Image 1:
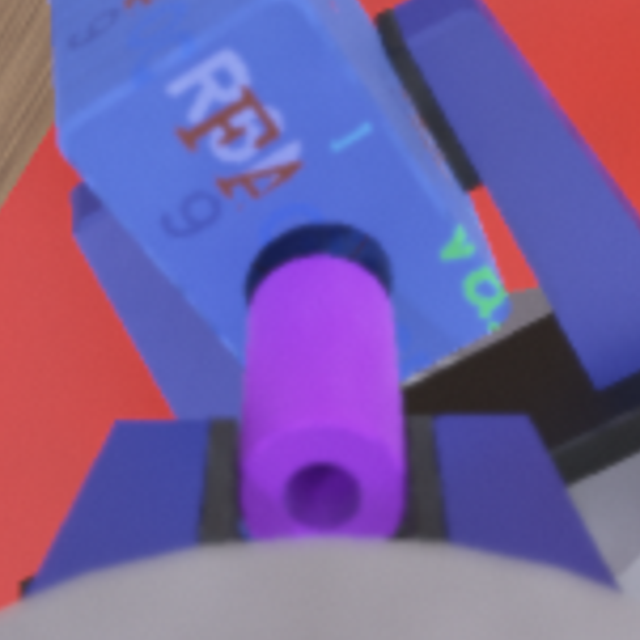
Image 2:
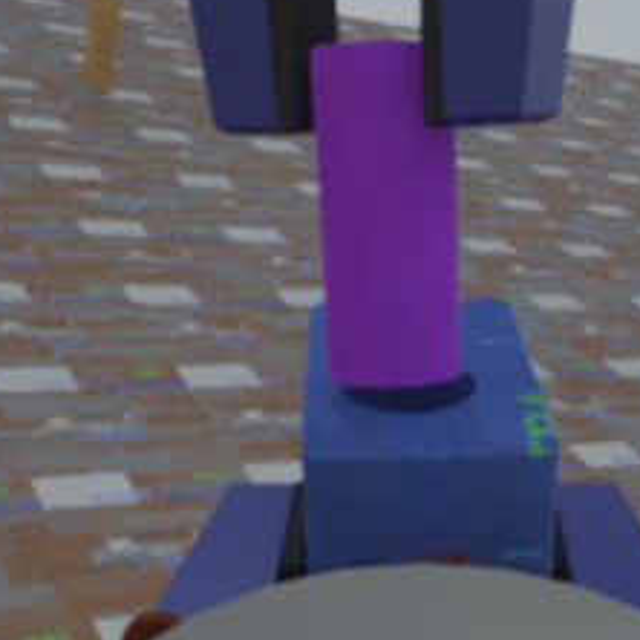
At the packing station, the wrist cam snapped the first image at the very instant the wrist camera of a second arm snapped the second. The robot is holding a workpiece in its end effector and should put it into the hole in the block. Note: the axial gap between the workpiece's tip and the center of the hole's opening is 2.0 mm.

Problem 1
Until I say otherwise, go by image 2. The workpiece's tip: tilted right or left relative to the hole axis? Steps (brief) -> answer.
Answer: Tip at (395, 374)
20 mm back along its center line: (386, 149)
If it were straight, that would be at (392, 155)
The difference has a component of 6.3 px left
At about 11.55 px/mm, that's 6.3 / 11.55 = 0.5 mm
Its back end leans asin(0.5 / 20) = 1° that way, so its tip points right
Answer: Right
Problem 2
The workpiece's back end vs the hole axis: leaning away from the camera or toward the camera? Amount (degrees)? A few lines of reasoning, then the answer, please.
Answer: If it were straight, the workpiece would be seen about 67° from end-on
It's seen about 80° from end-on
Its back end leans 80 - 67 = 13° away from the camera, so its tip points toward the camera
Answer: Away, 13°
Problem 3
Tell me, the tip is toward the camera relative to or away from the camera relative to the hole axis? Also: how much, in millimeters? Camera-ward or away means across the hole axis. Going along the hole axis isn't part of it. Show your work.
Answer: Image 2: tip at (395, 374), hole at (409, 384)
Image 1: tip at (320, 323), hole at (319, 285)
Let g be the gap along the axis, d the offset away from image 2's camera, and s the offset to the right in image 2
s ≈ -1.4 mm
In image 2 it looks 1.0 mm out along the axis: 0.92 g + 0.4 d = 1.0
In image 1 it looks 3.2 mm out along the axis: 0.58 g - 0.77 d - 0.25 s = 3.2
Solving: g = 2.0 mm, d = -2.2 mm
Answer: Toward, 2.2 mm
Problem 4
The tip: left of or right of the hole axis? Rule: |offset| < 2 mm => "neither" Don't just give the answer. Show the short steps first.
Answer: Tip at (395, 374), hole at (409, 384)
Gap along the axis ≈ 2.0 mm
Pushed straight in, it lands at (395, 394)
Its miss has a component of 14.1 px left
Scale that way ≈ 10.46 px/mm
Offset = 14.1 / 10.46 = 1.3 mm
Answer: neither
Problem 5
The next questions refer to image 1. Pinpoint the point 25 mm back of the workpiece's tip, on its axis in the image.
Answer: (322, 472)
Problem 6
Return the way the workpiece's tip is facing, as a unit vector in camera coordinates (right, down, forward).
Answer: [-0.02, -0.53, 0.85]
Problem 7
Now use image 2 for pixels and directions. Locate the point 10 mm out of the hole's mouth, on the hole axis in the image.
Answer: (408, 284)
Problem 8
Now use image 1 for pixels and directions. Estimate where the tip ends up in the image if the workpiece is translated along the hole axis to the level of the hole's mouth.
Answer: (317, 309)
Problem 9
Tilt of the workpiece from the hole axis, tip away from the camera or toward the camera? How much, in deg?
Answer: Away, 12°
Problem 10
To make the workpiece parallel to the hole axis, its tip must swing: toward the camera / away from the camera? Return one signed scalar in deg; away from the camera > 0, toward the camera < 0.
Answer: -12
